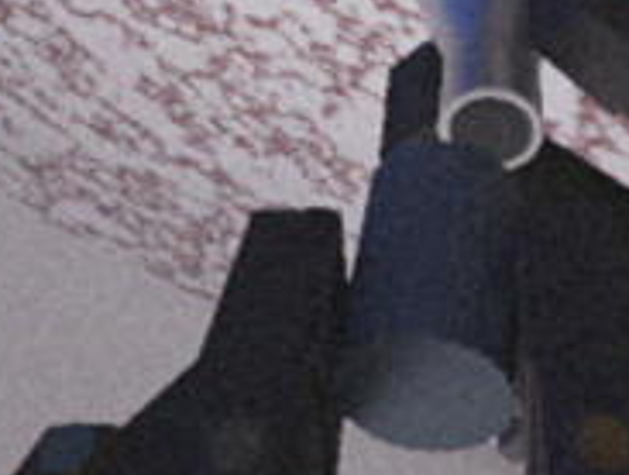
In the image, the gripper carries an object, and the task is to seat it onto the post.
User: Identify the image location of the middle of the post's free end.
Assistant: (491, 131)
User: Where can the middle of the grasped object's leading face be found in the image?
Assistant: (445, 194)
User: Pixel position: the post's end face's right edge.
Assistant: (543, 134)
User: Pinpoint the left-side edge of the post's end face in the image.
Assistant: (438, 127)
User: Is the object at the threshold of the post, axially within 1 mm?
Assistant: no
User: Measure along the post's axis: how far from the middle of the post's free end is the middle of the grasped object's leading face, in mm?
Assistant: 14.1 mm
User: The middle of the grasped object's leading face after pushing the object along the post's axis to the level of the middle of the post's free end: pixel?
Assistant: (451, 118)
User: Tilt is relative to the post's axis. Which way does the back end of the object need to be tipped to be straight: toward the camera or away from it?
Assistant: The back end needs to be tipped toward the camera.
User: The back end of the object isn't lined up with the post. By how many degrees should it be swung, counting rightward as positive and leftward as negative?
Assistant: +2°
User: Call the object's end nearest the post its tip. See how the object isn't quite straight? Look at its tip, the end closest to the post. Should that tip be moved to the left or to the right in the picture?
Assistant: Left
